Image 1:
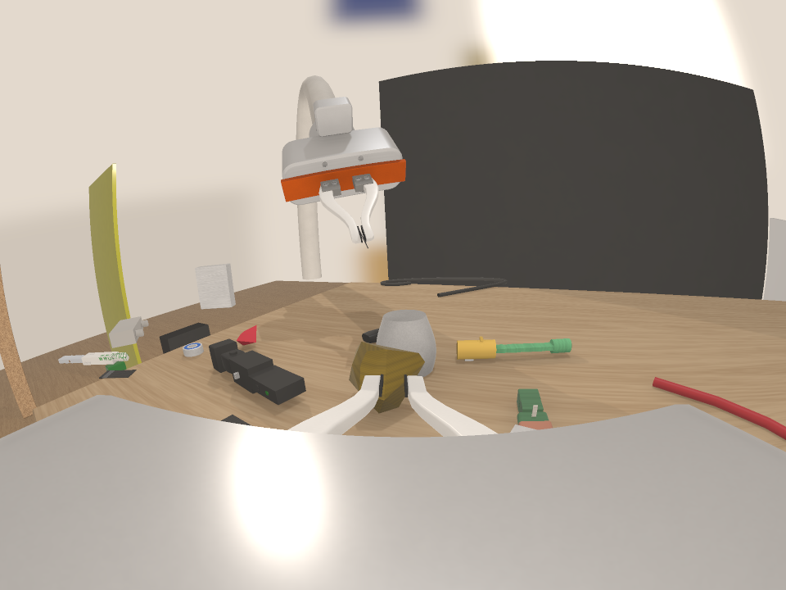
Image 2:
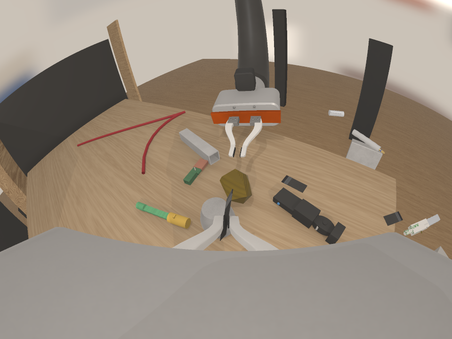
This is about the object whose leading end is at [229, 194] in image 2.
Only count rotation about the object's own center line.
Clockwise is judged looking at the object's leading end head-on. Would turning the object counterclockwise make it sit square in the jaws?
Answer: No
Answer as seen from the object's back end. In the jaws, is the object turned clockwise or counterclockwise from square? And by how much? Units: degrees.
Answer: Clockwise, 15.1°
